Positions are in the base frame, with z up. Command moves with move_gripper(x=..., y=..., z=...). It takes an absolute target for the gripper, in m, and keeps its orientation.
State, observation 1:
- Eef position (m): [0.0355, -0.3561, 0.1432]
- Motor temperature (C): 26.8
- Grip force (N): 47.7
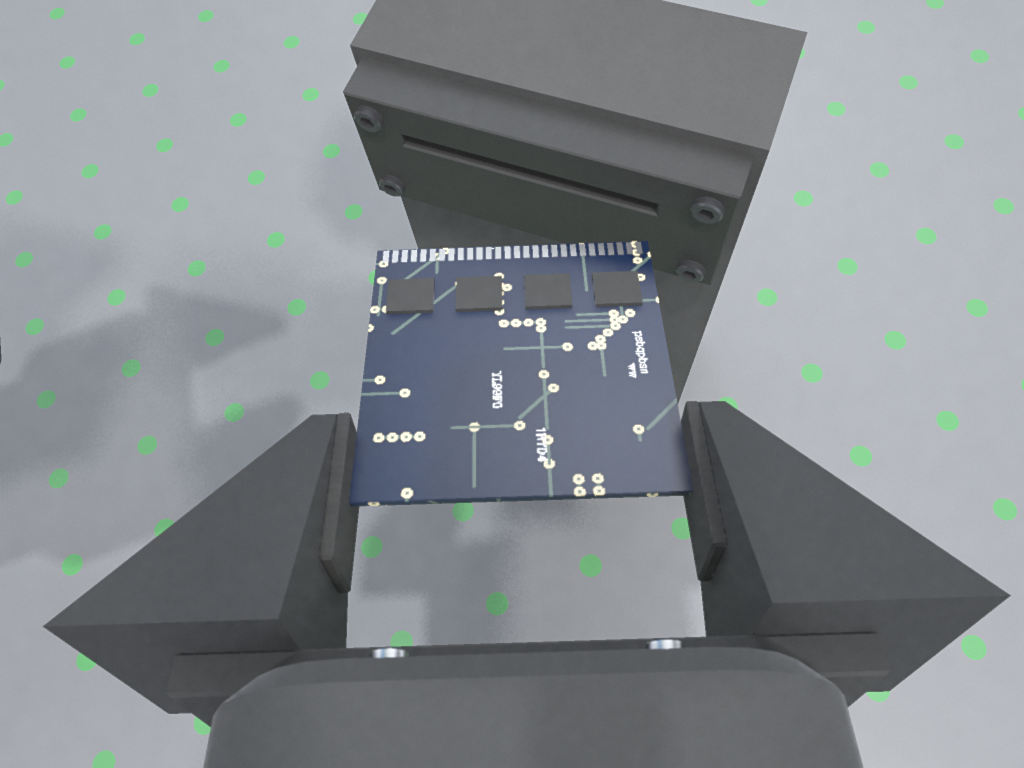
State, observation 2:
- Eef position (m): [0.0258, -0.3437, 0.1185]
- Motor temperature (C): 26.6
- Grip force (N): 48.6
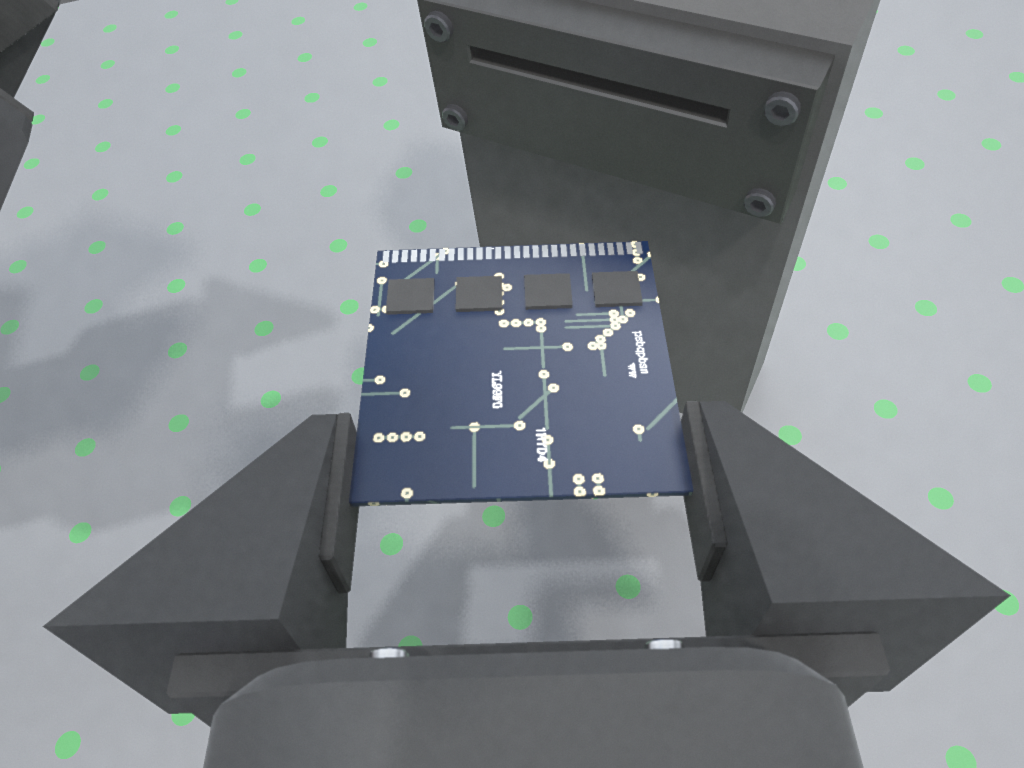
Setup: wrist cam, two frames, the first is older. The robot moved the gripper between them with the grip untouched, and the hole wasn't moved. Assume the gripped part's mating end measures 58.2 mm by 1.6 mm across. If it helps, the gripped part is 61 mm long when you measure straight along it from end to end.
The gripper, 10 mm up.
move_gripper(x=0.0258, y=-0.3437, z=0.1285)
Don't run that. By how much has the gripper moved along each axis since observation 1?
[-0.0097, 0.0124, -0.0247]
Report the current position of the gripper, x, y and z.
[0.0258, -0.3437, 0.1185]
